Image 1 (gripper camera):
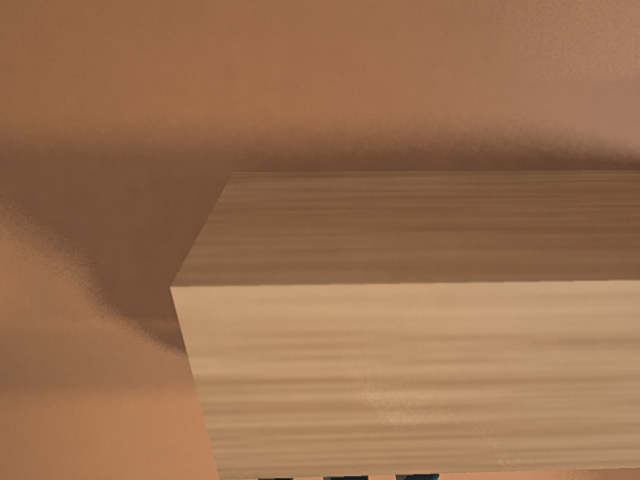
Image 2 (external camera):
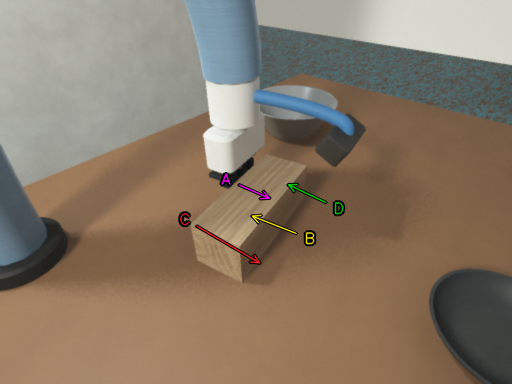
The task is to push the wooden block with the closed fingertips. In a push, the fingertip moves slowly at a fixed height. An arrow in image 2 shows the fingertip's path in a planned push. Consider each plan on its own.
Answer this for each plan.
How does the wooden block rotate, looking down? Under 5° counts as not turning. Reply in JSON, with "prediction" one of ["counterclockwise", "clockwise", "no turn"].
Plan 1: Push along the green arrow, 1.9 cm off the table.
{"prediction": "counterclockwise"}
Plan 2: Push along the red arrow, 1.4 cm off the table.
{"prediction": "counterclockwise"}
